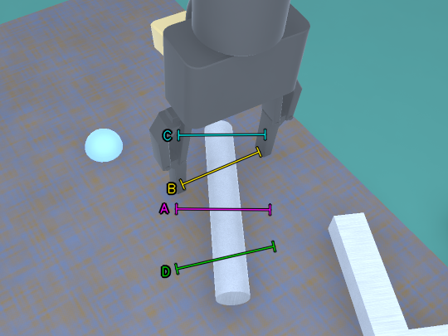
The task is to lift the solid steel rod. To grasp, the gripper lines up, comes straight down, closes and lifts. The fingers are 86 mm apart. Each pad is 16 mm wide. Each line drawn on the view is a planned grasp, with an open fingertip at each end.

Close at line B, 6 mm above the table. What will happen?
It swings in the fingers, since they grip too far from its center of mass.
